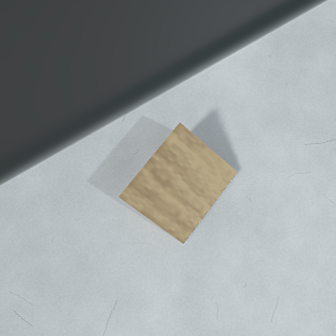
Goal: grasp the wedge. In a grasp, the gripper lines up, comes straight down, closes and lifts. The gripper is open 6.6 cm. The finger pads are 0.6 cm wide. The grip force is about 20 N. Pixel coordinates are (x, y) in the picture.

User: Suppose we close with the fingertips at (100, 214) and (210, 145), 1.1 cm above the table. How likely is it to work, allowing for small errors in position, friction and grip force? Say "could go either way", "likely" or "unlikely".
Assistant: could go either way
